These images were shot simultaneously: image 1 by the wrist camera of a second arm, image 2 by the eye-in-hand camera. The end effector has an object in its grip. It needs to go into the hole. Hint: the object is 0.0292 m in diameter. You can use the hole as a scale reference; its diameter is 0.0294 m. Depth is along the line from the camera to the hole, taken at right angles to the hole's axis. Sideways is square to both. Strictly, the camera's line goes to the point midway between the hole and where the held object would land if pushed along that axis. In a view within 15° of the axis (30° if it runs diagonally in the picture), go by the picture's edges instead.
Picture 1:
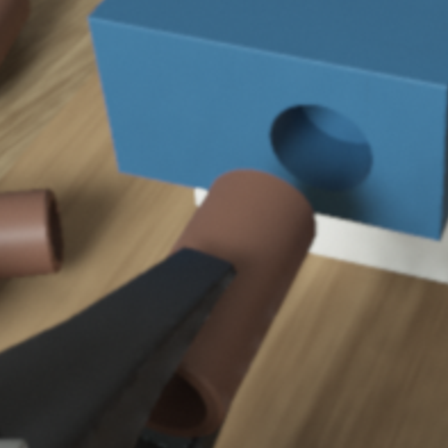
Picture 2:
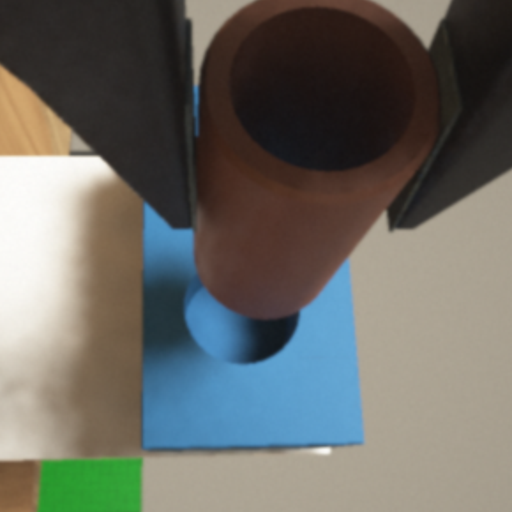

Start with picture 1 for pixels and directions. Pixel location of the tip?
(262, 214)
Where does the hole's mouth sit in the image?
(320, 148)
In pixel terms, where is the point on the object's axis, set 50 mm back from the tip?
(179, 361)
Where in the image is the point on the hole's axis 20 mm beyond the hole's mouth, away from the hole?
(294, 196)
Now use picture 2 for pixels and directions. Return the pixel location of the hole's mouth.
(242, 306)
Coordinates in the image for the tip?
(263, 250)
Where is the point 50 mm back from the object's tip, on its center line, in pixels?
(306, 130)
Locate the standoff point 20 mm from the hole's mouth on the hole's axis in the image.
(249, 285)
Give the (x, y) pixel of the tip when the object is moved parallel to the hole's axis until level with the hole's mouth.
(249, 289)
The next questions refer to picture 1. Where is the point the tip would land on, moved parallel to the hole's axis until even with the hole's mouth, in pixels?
(305, 140)
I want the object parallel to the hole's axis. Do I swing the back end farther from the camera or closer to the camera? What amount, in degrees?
0°
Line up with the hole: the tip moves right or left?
Right
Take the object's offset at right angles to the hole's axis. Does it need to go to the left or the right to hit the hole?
right
